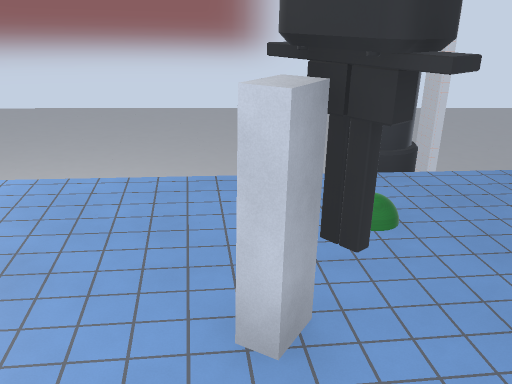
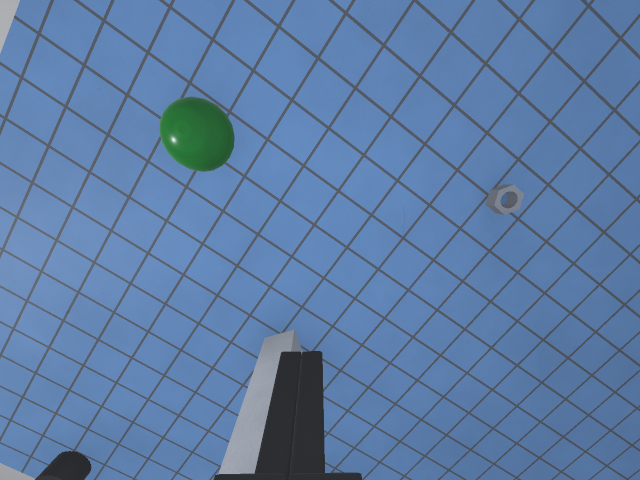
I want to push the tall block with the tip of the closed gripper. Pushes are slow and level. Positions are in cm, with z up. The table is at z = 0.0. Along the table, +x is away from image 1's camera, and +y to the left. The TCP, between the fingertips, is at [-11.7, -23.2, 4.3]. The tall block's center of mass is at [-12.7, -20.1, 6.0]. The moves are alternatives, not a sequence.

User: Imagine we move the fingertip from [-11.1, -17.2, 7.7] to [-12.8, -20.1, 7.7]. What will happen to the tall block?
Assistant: It starts to tip over.

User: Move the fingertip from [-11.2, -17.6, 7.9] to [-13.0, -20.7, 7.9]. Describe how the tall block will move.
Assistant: It starts to tip over.

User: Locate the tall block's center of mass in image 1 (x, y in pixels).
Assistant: [280, 217]

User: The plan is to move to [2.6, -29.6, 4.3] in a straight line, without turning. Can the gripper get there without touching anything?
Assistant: Yes

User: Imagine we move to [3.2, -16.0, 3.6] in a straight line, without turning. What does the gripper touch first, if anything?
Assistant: Nothing
